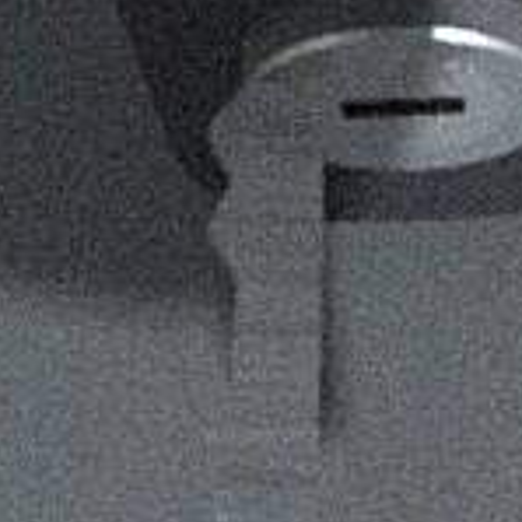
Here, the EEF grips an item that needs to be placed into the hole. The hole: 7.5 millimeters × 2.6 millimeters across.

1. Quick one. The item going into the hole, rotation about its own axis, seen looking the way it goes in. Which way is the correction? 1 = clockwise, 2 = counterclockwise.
2
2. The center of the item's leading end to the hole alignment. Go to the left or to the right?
right
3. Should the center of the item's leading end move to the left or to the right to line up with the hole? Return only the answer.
right
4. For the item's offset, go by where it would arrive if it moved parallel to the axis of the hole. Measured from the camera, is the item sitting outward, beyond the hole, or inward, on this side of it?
Inward
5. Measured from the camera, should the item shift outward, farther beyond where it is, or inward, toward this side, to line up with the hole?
Outward
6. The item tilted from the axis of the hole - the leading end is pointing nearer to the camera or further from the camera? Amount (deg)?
nearer, 1 degree
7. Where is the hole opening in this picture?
(403, 106)
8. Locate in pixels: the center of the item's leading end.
(265, 88)
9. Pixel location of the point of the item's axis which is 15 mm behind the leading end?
(260, 327)
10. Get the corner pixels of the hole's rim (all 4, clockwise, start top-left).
(338, 100), (464, 94), (466, 113), (343, 118)
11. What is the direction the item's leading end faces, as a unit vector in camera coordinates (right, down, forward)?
[0.02, -0.95, 0.32]
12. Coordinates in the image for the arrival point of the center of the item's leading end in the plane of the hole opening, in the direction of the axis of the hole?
(265, 85)
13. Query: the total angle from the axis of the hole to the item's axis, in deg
1 degree
